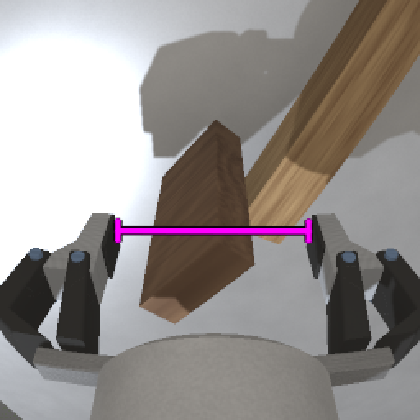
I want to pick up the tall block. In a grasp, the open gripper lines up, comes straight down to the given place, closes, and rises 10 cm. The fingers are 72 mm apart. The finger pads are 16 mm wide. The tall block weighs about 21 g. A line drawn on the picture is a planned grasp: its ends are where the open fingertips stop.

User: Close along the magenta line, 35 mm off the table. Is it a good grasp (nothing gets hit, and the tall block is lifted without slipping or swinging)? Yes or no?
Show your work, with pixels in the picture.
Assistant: Open fingertips: [117, 230] and [308, 231]
Way in: clear.
The fingers overlap it by 37 mm from their tips.
Width at the pads: 22 mm
Once gripped, the pads press on it head-on.
Weight: about 21 g
Center of mass: [197, 209], 13 mm horizontally from the middle of where it's gripped
The pads can hold that.
Answer: Yes
